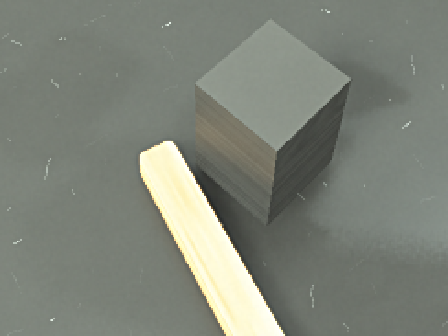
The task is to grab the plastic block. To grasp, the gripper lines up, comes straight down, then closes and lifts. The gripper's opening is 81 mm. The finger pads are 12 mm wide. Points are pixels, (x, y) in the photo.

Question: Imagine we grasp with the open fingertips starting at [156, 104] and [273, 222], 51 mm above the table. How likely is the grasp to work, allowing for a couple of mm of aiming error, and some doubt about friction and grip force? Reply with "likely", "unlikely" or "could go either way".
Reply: unlikely
